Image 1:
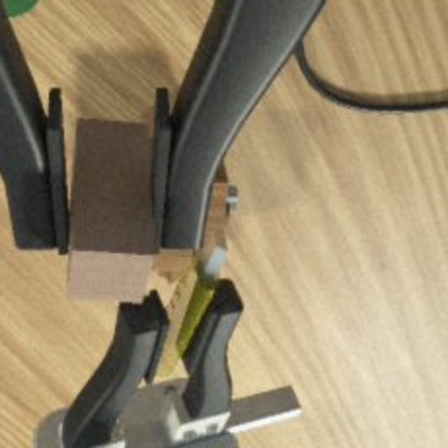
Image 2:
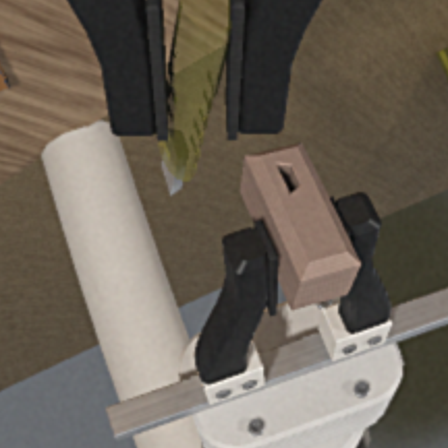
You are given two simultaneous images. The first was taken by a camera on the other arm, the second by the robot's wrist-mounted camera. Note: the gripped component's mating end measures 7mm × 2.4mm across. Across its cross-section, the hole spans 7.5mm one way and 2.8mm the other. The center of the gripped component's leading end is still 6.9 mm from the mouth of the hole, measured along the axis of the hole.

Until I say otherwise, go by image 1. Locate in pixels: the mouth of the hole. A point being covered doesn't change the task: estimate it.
(104, 212)
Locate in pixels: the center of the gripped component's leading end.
(220, 238)
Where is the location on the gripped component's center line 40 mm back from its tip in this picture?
(167, 343)
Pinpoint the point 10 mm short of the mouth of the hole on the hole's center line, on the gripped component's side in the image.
(99, 244)
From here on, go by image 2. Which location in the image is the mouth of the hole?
(289, 176)
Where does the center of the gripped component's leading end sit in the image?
(171, 180)
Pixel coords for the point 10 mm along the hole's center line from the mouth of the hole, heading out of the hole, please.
(296, 147)
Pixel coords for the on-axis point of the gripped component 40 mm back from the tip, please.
(201, 36)
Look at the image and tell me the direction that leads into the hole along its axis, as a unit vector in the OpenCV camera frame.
[-0.05, 0.32, 0.95]
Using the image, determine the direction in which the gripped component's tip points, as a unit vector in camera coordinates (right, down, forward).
[-0.16, 0.30, 0.94]
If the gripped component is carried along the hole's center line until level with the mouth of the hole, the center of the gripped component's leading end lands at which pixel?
(172, 199)
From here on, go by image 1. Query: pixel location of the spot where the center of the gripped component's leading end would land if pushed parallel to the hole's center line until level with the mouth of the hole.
(228, 217)
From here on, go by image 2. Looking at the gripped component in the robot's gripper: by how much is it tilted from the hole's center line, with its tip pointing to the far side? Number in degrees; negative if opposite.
0
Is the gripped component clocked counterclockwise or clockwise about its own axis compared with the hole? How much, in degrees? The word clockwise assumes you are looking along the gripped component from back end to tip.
clockwise, 3°
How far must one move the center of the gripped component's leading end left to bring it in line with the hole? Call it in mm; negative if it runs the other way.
-22.7
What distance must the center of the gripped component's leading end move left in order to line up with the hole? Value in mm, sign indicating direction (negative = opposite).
-22.7
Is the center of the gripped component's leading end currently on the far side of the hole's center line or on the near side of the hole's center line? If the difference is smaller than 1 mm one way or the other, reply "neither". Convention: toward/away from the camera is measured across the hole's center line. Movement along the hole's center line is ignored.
near side
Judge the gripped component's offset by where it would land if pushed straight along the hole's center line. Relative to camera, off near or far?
Near
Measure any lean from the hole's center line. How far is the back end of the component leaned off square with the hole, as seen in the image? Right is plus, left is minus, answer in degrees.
6°
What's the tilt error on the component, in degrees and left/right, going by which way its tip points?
6° left
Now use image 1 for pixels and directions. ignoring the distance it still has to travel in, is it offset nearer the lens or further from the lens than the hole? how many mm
further from the lens, 7.6 mm
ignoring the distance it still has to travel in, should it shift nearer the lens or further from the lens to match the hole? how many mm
nearer the lens, 7.6 mm
